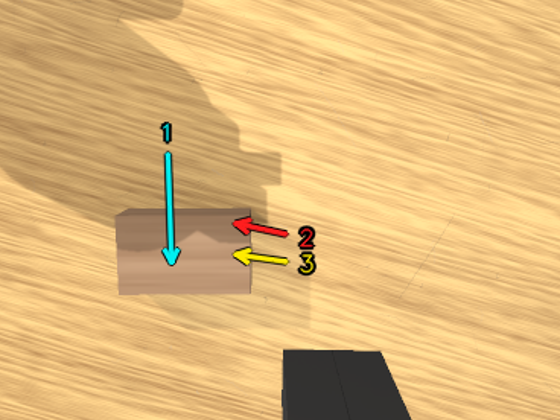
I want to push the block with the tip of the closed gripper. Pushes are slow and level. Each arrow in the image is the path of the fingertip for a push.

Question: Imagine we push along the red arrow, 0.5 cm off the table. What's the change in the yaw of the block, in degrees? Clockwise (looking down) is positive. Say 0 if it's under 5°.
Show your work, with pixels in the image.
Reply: The push goes from (285, 234) to (236, 223).
In the image, it goes mostly left.
The center of mass is at (187, 250).
The push's line passes above the center of mass.
Pushing left, above the center of mass, turns it counterclockwise.
Answer: -6
